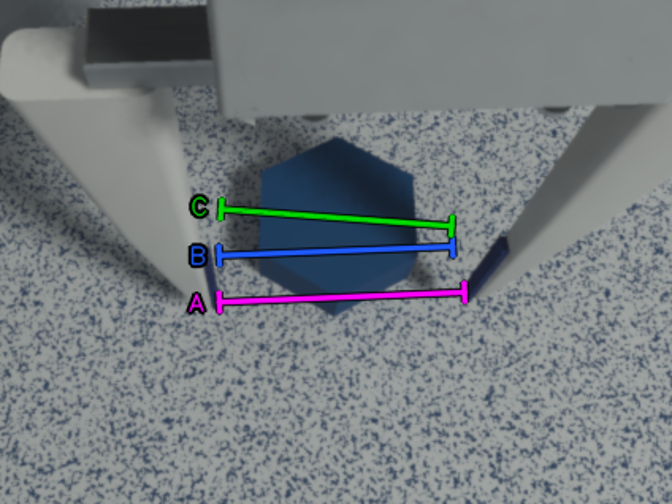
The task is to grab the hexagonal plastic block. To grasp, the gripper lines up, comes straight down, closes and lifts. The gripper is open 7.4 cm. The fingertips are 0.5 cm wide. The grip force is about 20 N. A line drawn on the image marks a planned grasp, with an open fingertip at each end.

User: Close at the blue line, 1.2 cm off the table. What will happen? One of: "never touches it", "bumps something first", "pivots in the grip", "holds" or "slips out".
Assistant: holds
